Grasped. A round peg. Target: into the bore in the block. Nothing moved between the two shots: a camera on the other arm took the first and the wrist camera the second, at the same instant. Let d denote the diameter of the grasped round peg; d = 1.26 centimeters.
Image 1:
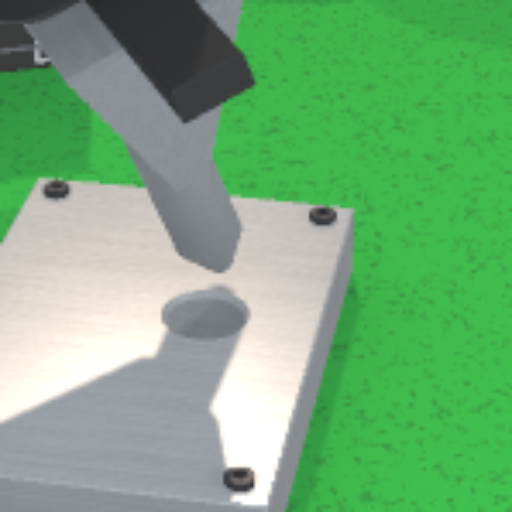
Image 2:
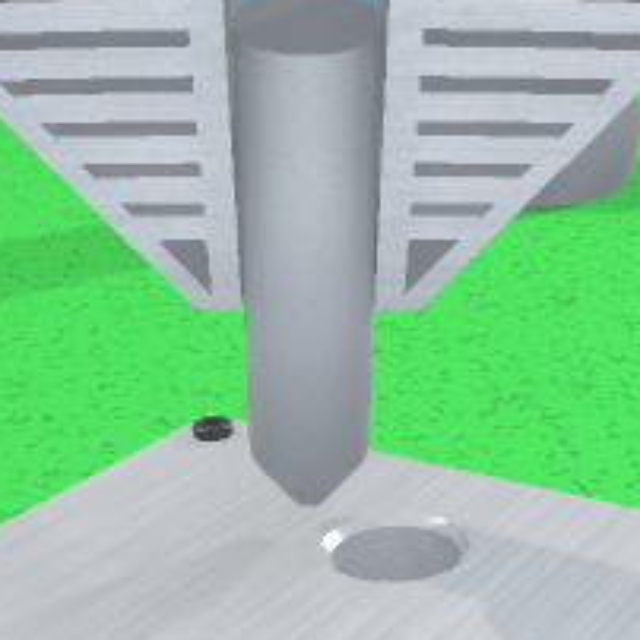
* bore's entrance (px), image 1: x=205, y=314
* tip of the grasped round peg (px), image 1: x=221, y=264
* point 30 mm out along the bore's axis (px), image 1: x=204, y=168
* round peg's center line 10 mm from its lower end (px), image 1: x=204, y=226
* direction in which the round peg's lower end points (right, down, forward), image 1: [0.24, 0.58, 0.78]
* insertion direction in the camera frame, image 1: [-0.06, 0.76, 0.64]
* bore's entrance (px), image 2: x=395, y=546
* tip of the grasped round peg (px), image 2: x=309, y=492
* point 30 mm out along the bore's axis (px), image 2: x=384, y=276
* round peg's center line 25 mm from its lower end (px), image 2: x=308, y=317
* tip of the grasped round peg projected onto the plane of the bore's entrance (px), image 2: x=311, y=521
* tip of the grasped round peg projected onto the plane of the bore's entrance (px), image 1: x=221, y=280
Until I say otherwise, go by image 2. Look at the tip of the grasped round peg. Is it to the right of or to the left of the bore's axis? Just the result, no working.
left
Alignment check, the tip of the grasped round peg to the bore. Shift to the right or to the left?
right
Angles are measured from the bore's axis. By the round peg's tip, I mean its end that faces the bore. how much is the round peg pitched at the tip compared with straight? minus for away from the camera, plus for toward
-21.5°
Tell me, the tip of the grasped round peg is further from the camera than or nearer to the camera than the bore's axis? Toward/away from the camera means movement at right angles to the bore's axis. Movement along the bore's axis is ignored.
further
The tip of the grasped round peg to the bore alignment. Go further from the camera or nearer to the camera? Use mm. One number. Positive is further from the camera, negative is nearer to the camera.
-7.1
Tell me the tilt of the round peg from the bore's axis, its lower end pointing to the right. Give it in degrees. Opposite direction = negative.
-3.0
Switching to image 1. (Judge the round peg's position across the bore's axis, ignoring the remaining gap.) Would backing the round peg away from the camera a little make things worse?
Yes
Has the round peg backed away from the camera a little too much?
Yes
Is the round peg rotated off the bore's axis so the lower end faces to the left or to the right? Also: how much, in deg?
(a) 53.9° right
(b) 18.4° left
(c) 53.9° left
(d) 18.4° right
d
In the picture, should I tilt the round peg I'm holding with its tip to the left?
Yes
